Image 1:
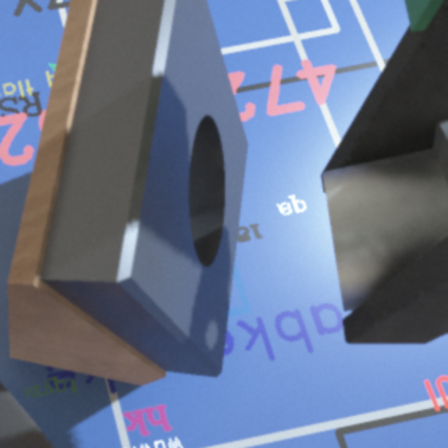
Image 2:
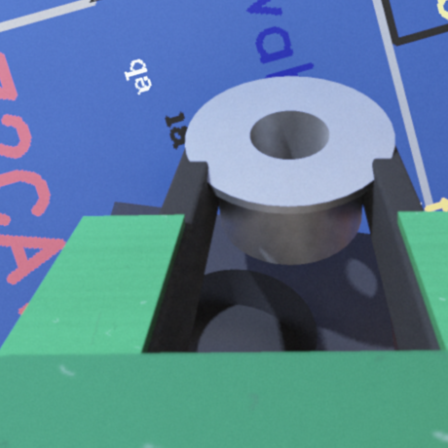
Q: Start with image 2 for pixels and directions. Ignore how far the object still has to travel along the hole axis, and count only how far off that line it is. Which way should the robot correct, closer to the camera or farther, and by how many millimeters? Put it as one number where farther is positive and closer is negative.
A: -14 mm
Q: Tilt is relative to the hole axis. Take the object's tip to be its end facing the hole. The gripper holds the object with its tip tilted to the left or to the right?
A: The tip is tilted to the right.
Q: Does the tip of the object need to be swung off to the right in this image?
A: No.
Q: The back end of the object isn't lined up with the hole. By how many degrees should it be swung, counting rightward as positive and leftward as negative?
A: +9°
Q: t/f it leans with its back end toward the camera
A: true
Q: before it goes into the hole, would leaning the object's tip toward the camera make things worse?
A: no
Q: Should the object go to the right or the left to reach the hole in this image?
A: The left
